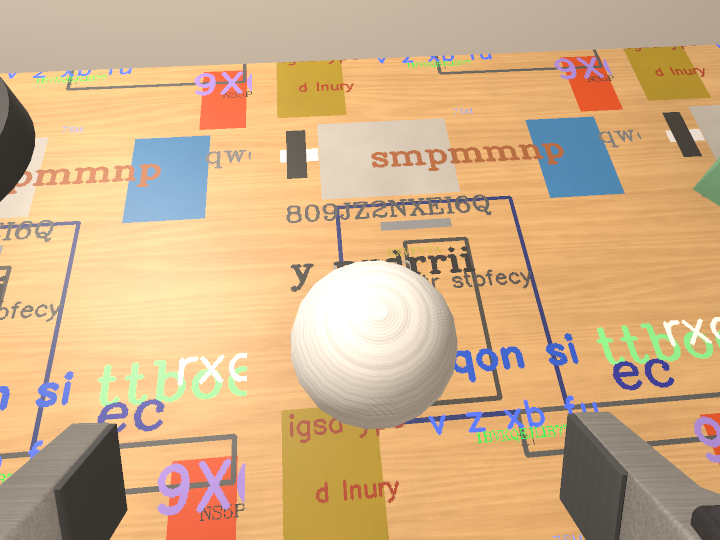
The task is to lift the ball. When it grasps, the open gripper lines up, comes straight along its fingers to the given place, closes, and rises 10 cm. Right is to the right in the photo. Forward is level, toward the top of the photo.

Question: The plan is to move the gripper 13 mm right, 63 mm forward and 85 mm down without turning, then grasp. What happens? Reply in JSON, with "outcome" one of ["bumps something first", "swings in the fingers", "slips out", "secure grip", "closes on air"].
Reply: {"outcome": "secure grip"}

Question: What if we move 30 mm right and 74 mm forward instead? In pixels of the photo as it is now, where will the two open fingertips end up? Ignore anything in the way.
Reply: (292, 176) and (618, 174)

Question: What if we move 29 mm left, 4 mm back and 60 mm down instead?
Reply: (102, 500) and (397, 492)

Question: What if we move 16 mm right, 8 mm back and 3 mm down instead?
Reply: (199, 510) and (641, 498)

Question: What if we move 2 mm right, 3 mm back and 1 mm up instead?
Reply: (127, 485) and (576, 474)
